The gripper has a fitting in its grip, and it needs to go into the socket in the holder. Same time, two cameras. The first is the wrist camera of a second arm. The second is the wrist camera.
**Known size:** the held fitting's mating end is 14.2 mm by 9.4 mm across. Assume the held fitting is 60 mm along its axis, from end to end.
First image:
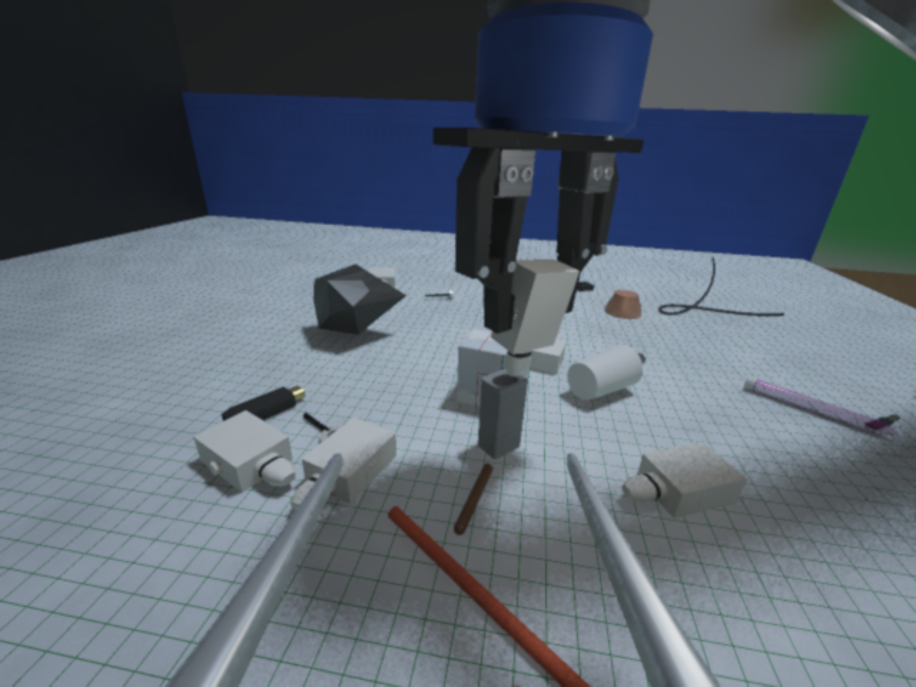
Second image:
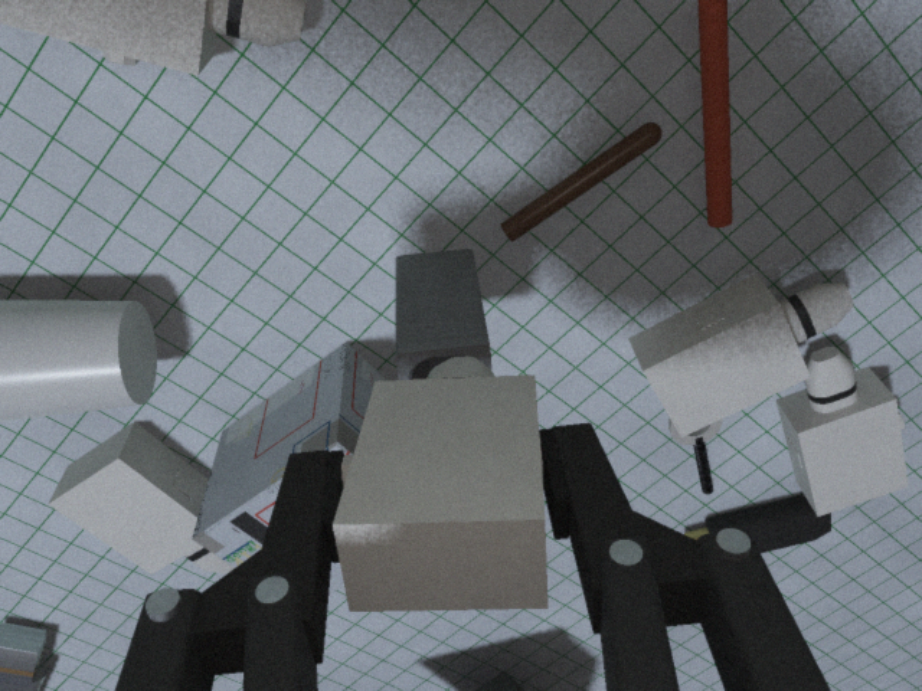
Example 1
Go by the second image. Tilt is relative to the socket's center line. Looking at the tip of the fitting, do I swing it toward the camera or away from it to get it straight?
Toward
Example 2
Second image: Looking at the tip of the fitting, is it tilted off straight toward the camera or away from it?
Away
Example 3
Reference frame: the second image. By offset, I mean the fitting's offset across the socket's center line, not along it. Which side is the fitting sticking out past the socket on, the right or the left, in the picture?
right
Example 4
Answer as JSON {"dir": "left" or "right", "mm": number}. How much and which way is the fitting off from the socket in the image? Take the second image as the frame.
{"dir": "right", "mm": 4}
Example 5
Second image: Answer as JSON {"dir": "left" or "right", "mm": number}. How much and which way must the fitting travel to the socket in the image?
{"dir": "left", "mm": 4}
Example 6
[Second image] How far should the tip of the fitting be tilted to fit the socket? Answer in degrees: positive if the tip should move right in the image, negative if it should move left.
-6°
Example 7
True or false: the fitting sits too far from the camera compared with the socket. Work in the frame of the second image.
False
